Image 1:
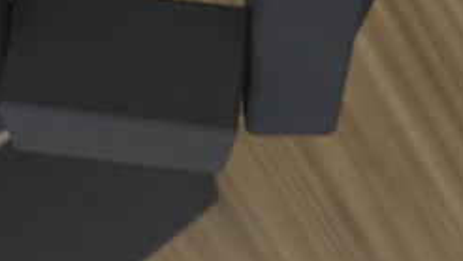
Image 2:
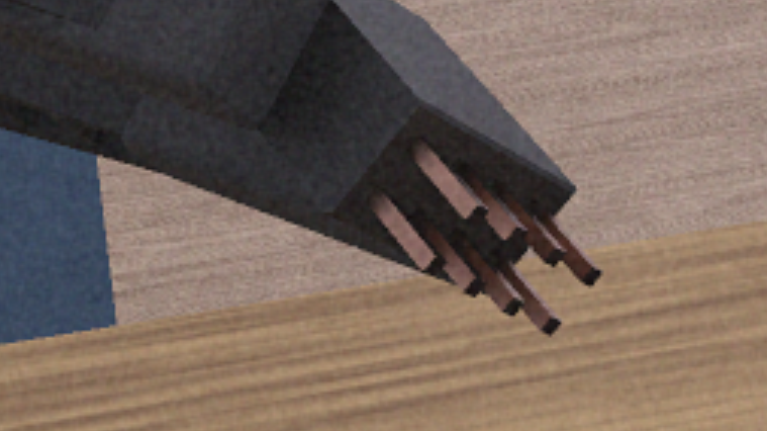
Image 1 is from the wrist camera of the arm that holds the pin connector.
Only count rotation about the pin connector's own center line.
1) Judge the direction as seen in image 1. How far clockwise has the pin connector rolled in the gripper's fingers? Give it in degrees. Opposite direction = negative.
7

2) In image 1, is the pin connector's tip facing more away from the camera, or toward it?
Away

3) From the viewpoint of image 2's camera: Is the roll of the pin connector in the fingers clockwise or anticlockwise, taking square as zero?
Anticlockwise

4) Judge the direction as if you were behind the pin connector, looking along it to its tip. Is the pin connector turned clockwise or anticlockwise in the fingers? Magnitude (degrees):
Clockwise, 7°

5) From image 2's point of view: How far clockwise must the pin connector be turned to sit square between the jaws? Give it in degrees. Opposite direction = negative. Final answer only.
7
